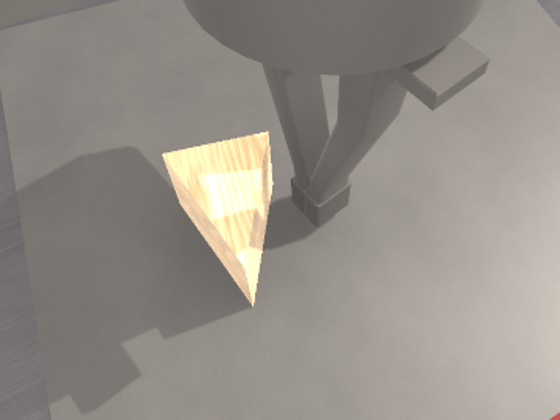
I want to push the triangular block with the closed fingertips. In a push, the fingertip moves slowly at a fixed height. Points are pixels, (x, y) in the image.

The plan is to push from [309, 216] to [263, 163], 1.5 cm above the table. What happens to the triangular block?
It slides, and turns counterclockwise by about 25° (seen from above).
